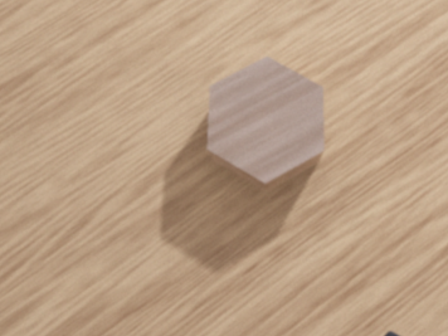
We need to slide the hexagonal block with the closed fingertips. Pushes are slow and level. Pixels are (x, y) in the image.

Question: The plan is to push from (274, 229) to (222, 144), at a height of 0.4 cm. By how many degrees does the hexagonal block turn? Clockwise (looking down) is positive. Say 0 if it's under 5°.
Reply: 52
